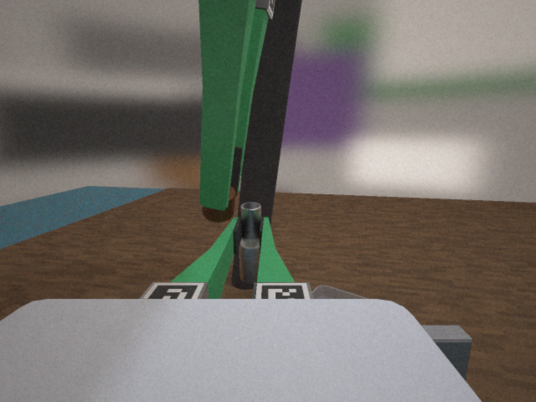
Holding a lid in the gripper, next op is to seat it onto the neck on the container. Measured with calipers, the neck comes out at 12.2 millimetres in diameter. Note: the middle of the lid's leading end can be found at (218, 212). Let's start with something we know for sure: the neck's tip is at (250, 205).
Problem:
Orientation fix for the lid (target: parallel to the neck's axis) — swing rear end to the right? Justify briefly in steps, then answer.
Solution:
Leading end at (218, 212)
10 mm back along its center line: (218, 197)
If it were straight, that would be at (217, 194)
The difference has a component of 2.0 px to the right
At about 1.91 px/mm, that's 2.0 / 1.91 = 1.0 mm
Its rear end leans asin(1.0 / 10) = 6° that way, so its leading end points to the left
Final answer: no

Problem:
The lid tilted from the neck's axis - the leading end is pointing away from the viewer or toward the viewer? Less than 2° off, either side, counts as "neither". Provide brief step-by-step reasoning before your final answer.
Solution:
If it were straight, the lid would be seen about 67° from end-on
It's seen about 49° from end-on
Its rear end leans 67 - 49 = 18° toward the viewer, so its leading end points away from the viewer
Final answer: away

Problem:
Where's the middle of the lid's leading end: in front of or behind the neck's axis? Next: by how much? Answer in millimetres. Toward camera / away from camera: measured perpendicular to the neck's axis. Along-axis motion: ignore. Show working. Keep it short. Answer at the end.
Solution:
Leading end at (218, 212), neck at (250, 205)
Gap along the axis ≈ 2.8 mm
Pushed straight on, it lands at (218, 216)
Its miss has a component of 9.3 px toward the viewer
Scale that way ≈ 0.68 px/mm
Offset = 9.3 / 0.68 = 13.7 mm
Final answer: in front, 13.7 mm
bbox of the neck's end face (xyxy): [240, 202, 260, 209]
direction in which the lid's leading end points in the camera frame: [-0.15, 0.79, 0.60]
